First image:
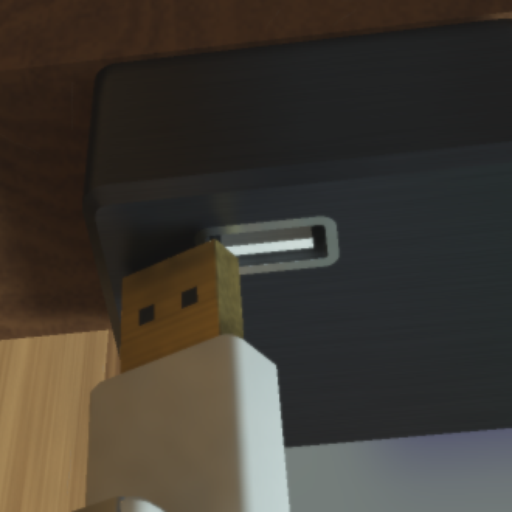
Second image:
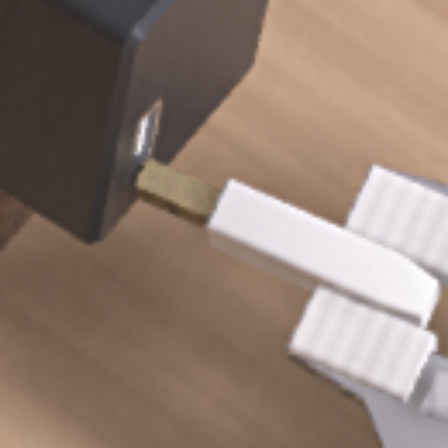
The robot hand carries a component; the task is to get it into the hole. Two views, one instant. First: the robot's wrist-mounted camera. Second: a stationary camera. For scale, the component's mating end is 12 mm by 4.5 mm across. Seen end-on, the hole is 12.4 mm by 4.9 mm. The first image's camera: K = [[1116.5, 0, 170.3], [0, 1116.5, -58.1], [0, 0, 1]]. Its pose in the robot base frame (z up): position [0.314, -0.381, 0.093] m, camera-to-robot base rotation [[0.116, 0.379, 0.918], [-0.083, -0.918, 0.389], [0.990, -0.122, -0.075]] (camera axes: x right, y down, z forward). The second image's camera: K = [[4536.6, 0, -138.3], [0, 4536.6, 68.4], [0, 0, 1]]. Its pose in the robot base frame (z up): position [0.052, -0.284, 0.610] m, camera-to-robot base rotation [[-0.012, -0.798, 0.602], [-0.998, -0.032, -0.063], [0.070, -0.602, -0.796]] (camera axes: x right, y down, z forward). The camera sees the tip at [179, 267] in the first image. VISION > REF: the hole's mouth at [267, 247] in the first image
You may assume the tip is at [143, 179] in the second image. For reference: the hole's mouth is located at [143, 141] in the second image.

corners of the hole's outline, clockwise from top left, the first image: [205, 236], [324, 223], [328, 257], [211, 269]
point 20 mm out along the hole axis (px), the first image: [283, 414]
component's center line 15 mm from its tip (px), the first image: [182, 405]
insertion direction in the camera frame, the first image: [0.00, -0.51, 0.86]
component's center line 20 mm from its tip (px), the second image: [269, 235]
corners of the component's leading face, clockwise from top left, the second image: [147, 157], [153, 172], [140, 200], [133, 185]
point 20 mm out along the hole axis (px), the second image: [260, 212]
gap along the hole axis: 0.9 mm
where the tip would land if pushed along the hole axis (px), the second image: [138, 175]
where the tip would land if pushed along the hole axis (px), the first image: [179, 260]
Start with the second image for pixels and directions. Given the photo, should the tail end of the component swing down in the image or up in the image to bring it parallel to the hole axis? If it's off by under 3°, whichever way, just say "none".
down
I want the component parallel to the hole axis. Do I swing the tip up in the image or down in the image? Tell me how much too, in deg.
8° up
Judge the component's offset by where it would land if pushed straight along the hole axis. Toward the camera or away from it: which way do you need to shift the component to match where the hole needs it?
Toward
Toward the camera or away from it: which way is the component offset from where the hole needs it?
Away
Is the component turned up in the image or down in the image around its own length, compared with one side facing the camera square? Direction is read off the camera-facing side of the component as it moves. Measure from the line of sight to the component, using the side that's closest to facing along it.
up
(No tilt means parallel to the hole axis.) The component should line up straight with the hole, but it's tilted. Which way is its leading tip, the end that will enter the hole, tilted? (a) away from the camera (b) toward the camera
b
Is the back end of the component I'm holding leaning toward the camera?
No.
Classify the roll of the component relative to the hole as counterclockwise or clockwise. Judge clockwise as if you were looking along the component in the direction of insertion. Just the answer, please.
counterclockwise
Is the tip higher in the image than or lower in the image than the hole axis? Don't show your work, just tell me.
lower
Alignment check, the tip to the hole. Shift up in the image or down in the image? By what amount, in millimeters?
4.7 mm up
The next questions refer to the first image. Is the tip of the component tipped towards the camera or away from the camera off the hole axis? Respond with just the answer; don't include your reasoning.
towards
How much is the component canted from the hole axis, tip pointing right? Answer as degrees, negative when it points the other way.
0
